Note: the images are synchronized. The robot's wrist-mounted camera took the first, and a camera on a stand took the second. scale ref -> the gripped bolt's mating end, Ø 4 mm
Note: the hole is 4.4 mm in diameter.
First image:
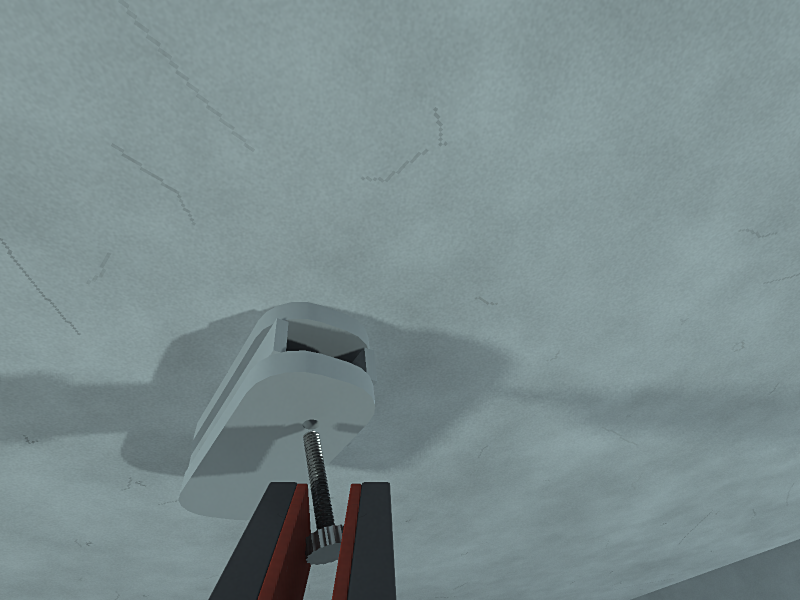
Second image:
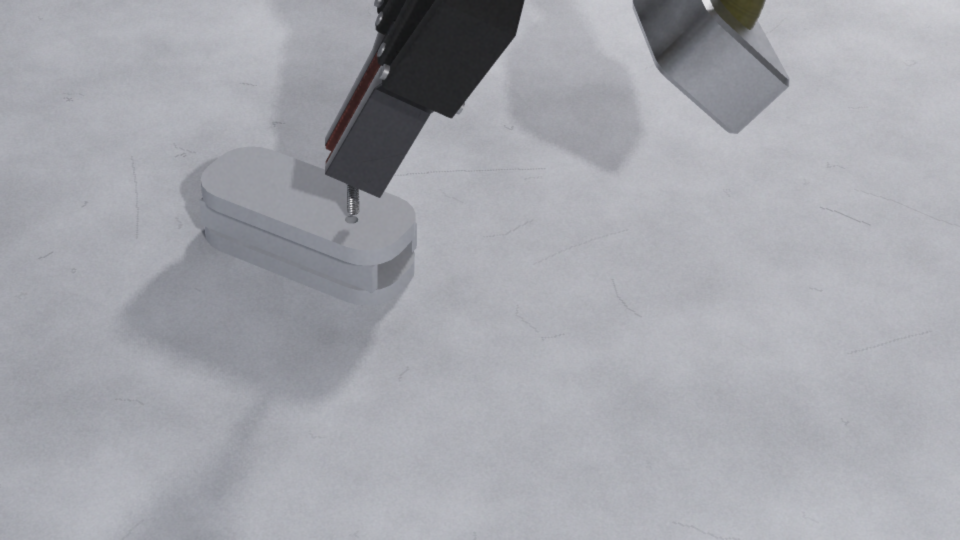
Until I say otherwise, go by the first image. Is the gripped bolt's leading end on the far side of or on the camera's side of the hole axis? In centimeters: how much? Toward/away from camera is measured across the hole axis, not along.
Camera's side, 0.06 cm

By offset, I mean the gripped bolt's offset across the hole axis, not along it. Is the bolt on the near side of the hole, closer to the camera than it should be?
Yes

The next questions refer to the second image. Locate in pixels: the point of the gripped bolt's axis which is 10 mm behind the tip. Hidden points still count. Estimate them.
(352, 189)

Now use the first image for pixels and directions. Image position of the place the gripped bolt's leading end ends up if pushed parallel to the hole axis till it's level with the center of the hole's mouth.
(311, 423)

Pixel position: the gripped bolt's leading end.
(310, 435)

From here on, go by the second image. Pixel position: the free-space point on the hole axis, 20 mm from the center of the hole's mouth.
(350, 169)

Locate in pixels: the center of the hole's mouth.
(351, 219)

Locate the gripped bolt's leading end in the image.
(353, 211)

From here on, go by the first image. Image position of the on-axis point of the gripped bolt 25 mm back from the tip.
(328, 541)

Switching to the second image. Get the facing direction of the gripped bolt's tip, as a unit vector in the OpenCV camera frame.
[-0.04, 0.67, 0.74]

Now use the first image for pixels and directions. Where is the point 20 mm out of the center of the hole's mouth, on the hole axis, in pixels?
(309, 505)

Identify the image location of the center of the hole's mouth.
(311, 424)

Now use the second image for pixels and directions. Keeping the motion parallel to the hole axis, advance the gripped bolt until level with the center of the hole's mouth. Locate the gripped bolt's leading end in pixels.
(353, 219)

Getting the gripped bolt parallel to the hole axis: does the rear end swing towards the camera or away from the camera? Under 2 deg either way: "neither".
Away
